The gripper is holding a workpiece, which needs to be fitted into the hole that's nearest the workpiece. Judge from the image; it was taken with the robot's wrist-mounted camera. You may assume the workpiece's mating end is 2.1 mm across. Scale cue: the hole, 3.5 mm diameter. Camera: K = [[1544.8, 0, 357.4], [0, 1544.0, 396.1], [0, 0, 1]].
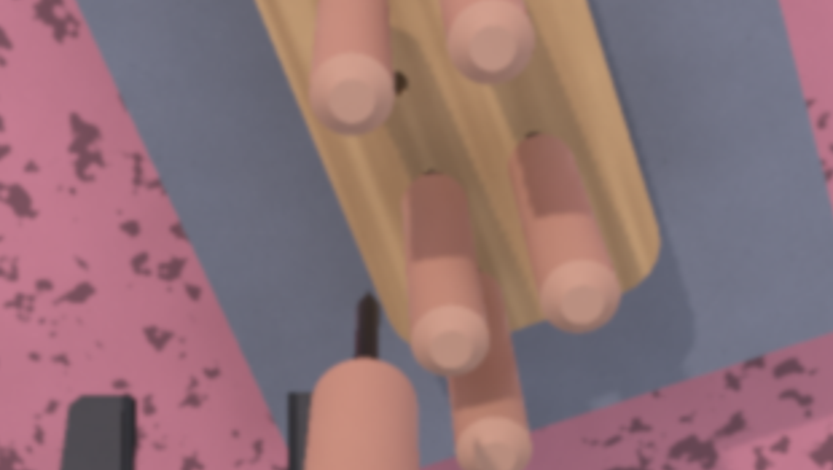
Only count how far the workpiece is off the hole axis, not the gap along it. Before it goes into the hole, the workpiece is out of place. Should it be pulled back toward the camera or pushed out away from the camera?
Pushed out
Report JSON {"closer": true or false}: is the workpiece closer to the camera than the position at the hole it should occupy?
{"closer": true}
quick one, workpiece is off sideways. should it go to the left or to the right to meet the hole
to the right
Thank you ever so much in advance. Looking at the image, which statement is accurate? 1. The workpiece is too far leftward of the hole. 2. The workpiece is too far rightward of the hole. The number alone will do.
1
